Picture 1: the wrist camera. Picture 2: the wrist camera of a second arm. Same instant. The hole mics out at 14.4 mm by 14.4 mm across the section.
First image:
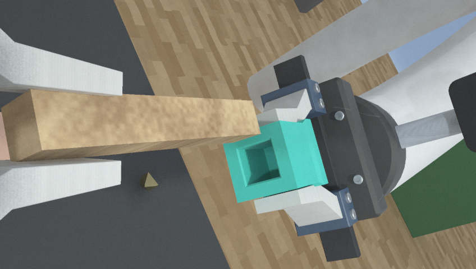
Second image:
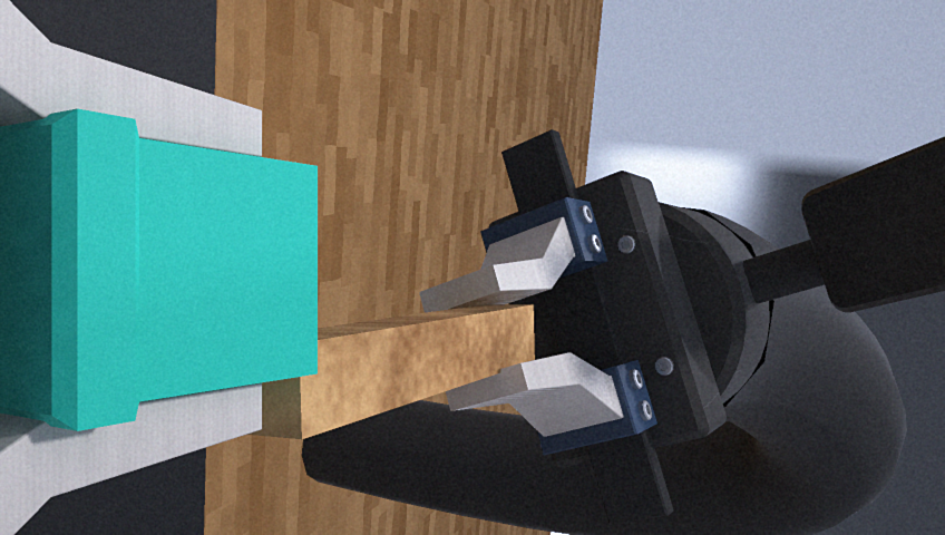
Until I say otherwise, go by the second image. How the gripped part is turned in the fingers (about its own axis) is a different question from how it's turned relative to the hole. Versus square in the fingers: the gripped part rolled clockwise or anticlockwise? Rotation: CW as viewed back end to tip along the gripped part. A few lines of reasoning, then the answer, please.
Across its tip, its midline runs from (261, 342) to (264, 436)
Square in the fingers, that would run from (250, 343) to (274, 435)
So it's rolled about 17° anticlockwise
Final answer: anticlockwise

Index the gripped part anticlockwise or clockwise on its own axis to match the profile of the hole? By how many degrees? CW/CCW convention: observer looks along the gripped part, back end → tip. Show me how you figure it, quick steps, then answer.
Across its tip, its midline runs from (261, 342) to (264, 436)
Matched to the hole, that would run from (261, 342) to (263, 435)
So it's rolled about 1° clockwise
Final answer: anticlockwise, 1°

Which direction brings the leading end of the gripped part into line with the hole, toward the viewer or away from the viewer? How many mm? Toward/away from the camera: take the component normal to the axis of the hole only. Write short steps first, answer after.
The second image: tip at (262, 389), hole at (245, 269)
The first image: tip at (242, 122), hole at (257, 162)
Let g be the gap along the axis, d the offset away from the second image's camera, and s the offset downward in the second image
s ≈ 16.2 mm
In the second image it looks 2.3 mm out along the axis: 0.74 g - 0.67 d + 0.07 s = 2.3
In the first image it looks 4.0 mm out along the axis: 0.44 g + 0.9 d + 0.05 s = 4.0
Solving: g = 3.3 mm, d = 1.9 mm
Final answer: toward, 1.9 mm

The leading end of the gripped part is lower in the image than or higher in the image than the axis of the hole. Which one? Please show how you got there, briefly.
Tip at (262, 389), hole at (245, 269)
Gap along the axis ≈ 3.3 mm
Pushed straight in, it lands at (243, 392)
Its miss has a component of 121.8 px toward the bottom of the picture
Scale that way ≈ 7.52 px/mm
Offset = 121.8 / 7.52 = 16.2 mm
Final answer: lower

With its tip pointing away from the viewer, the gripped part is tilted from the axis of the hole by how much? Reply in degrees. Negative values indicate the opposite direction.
-6
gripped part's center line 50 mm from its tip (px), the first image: (143, 124)
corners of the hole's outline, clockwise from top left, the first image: (237, 149), (269, 139), (279, 176), (246, 185)
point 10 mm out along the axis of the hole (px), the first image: (245, 164)
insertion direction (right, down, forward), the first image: [0.48, 0.01, 0.88]
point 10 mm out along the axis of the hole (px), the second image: (298, 269)
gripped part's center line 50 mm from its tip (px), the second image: (436, 349)
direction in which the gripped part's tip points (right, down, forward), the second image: [-0.44, 0.02, -0.90]
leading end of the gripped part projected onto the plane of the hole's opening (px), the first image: (246, 122)
